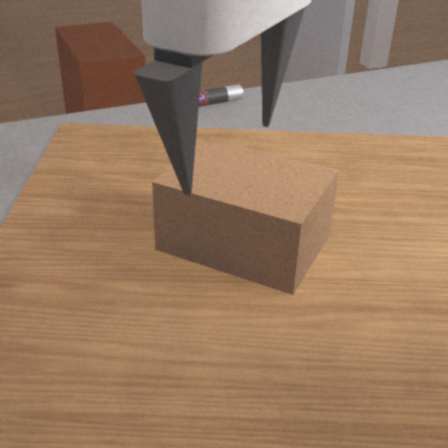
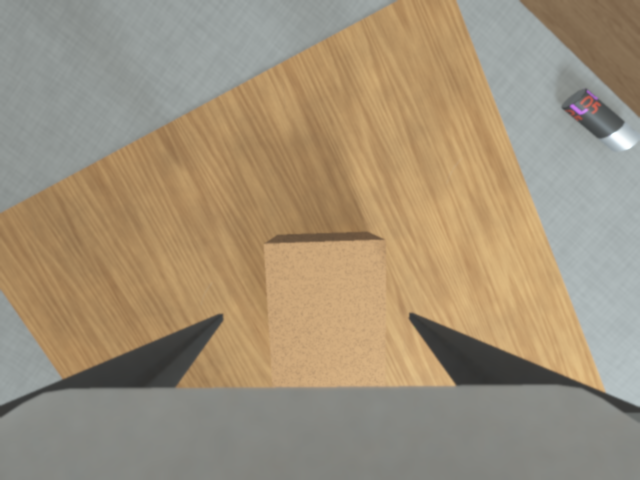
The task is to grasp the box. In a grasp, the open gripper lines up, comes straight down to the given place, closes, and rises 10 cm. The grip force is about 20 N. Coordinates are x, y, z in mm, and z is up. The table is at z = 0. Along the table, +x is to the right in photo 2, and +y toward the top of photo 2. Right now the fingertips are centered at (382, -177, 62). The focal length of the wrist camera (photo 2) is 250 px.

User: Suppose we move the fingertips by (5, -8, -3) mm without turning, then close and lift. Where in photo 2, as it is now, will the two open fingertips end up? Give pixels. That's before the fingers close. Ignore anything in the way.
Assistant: (235, 328) and (415, 328)

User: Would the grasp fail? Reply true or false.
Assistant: true

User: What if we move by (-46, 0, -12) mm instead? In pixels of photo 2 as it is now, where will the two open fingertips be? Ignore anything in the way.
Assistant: (147, 308) and (318, 307)

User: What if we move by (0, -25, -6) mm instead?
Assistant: (229, 356) and (402, 354)
